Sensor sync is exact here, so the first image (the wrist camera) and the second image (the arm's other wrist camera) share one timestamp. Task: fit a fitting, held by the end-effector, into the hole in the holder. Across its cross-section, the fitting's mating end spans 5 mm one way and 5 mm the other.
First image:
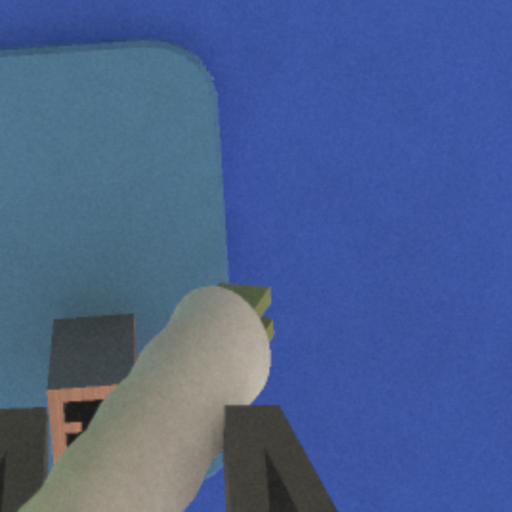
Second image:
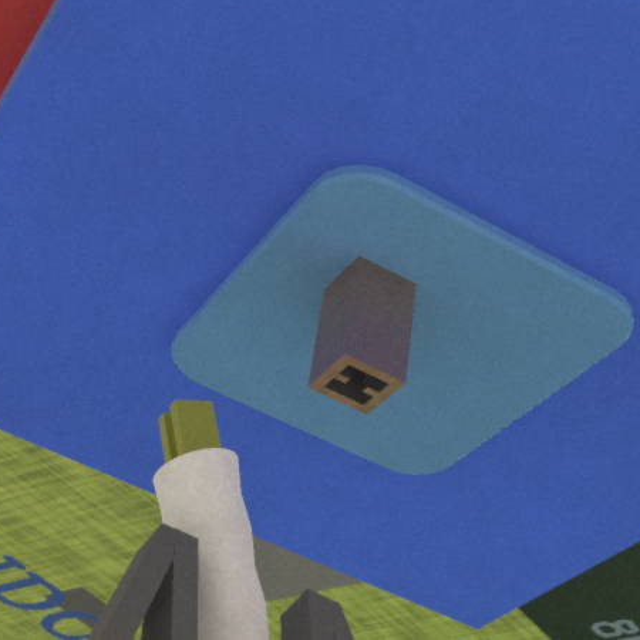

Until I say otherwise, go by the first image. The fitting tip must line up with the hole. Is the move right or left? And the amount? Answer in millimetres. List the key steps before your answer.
Tip at (247, 307), hole at (93, 426)
Gap along the axis ≈ 3.8 mm
Pushed straight in, it lands at (245, 290)
Its miss has a component of 156.8 px right
Scale that way ≈ 10.23 px/mm
Offset = 156.8 / 10.23 = 15.3 mm
=> 15.3 mm left
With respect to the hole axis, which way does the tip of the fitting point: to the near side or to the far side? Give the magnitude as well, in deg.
1° to the near side
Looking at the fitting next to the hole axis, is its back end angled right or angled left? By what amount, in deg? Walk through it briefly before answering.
Tip at (247, 307)
30 mm back along its center line: (129, 476)
If it were straight, that would be at (271, 476)
The difference has a component of 141.6 px left
At about 12.63 px/mm, that's 141.6 / 12.63 = 11.2 mm
Its back end leans asin(11.2 / 30) = 22° that way, so its tip points right
=> 22° left
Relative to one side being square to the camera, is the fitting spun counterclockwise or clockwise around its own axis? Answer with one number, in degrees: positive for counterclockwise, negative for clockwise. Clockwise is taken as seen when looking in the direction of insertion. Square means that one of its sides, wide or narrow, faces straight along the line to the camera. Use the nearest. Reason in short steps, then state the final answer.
Across its tip, its midline runs from (222, 305) to (272, 309)
Square to the camera, that would run from (225, 292) to (269, 323)
So it's rolled about 36° counterclockwise
=> 36
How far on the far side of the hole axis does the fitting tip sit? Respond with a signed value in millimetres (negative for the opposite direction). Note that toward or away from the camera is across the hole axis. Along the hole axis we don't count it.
-13.9
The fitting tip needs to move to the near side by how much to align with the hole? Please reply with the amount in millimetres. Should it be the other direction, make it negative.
-13.9
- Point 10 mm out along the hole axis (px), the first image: (91, 480)
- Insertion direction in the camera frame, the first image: [-0.04, -0.27, 0.96]
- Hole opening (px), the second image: (356, 385)
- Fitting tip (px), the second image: (185, 409)
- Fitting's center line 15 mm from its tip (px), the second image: (205, 526)
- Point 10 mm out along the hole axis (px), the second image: (346, 455)
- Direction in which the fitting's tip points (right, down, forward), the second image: [-0.19, -0.84, 0.51]
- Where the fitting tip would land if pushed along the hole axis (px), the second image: (191, 384)
